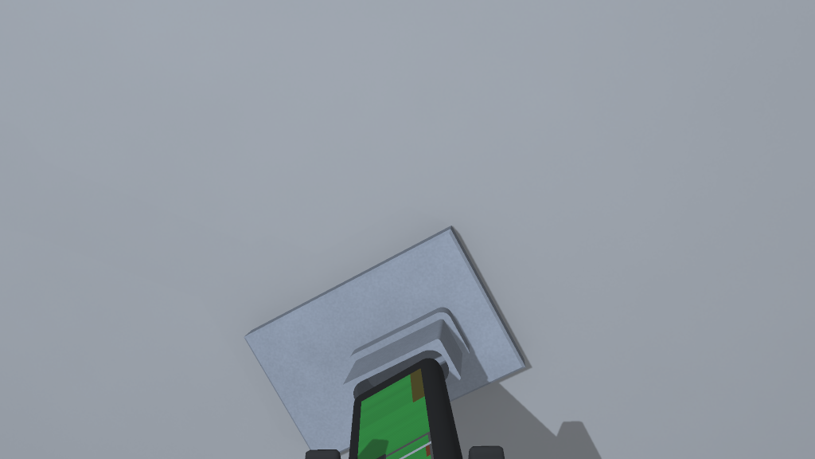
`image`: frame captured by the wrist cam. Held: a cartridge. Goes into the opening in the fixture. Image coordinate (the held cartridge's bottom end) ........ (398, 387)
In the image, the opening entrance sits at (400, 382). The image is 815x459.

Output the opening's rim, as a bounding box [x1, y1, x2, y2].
[353, 350, 449, 413]
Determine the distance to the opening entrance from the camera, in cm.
15.4 cm
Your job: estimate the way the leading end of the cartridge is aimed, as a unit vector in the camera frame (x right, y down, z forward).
[-0.05, -0.22, 0.98]
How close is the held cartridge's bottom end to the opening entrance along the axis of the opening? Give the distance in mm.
2 mm
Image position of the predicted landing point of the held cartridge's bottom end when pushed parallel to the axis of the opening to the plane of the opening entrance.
(399, 384)
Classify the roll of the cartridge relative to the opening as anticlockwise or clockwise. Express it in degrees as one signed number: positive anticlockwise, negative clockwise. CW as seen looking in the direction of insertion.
1
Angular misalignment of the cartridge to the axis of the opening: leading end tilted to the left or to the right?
Left
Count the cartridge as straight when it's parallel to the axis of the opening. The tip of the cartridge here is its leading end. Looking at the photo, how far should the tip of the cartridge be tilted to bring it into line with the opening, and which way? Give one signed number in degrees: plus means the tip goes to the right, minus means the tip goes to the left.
10°
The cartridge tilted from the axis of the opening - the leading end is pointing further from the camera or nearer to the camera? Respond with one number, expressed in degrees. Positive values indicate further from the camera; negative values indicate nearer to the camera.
0
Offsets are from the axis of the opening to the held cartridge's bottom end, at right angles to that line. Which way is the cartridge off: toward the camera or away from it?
Away from the camera, 1 mm.
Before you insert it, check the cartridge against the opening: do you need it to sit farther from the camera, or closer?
Closer
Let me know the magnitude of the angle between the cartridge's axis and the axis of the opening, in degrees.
10 deg
